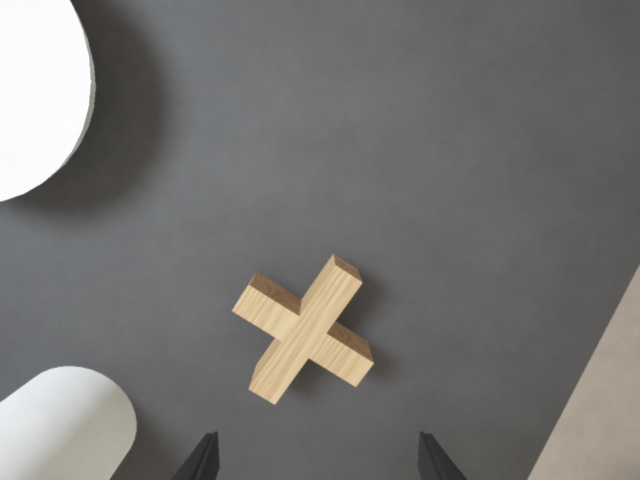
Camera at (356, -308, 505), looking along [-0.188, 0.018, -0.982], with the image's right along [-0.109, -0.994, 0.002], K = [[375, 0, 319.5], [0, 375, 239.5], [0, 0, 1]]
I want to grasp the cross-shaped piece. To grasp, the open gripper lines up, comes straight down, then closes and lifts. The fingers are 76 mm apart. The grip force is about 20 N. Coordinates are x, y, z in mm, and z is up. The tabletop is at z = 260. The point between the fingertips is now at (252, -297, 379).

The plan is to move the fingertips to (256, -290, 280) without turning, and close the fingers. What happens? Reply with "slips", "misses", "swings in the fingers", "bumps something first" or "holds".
holds

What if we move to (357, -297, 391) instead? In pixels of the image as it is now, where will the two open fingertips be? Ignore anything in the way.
(152, 169) and (406, 170)

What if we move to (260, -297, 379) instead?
(215, 429) and (416, 429)
